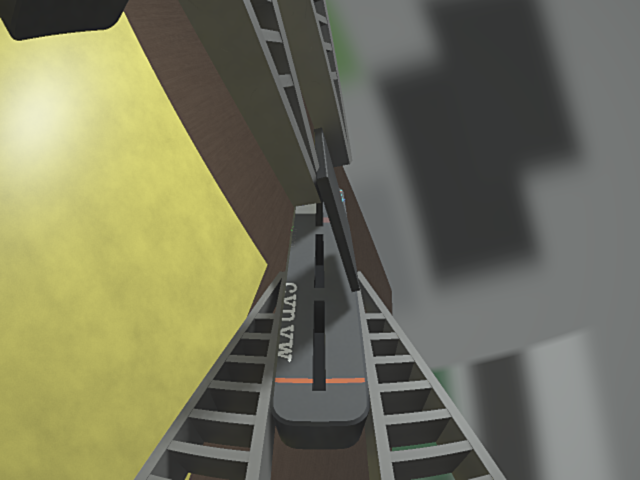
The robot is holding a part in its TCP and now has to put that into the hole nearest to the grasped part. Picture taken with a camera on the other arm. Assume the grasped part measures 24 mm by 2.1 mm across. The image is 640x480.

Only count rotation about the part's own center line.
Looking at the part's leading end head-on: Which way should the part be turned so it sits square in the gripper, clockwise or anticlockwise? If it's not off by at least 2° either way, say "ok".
Anticlockwise
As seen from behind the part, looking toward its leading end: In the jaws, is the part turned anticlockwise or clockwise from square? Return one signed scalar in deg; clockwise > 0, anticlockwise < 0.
-17
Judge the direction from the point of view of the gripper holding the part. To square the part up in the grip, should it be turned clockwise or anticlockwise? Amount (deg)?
Clockwise, 17°
